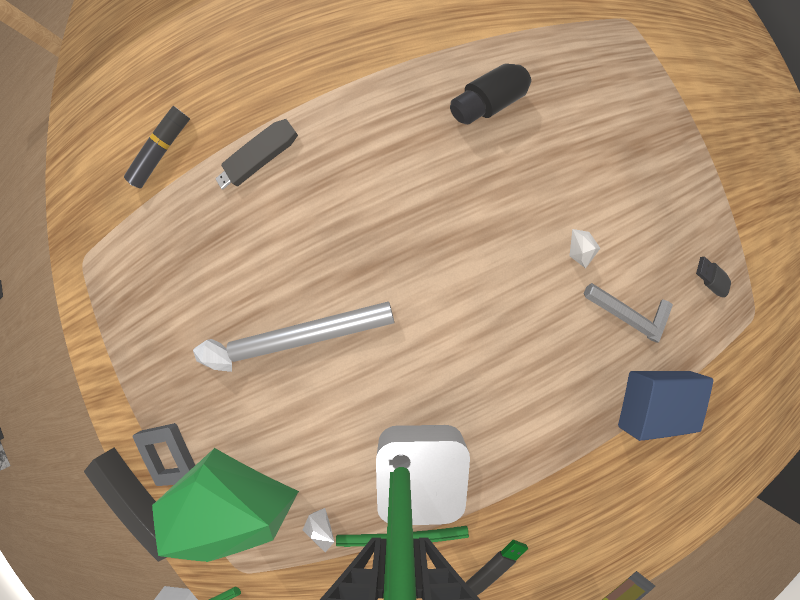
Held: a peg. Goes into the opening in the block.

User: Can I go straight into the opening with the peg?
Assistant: Yes. It's lined up and straight, so push it straight in.
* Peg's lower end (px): (401, 473)
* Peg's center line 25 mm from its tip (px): (401, 506)
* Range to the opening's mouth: 16.5 cm
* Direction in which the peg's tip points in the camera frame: [0.00, -0.04, 1.00]
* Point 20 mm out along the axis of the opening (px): (401, 485)

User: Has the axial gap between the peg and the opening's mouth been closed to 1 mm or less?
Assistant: No
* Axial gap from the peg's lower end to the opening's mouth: 10 mm
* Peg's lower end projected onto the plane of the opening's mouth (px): (401, 463)
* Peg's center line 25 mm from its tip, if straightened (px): (401, 506)
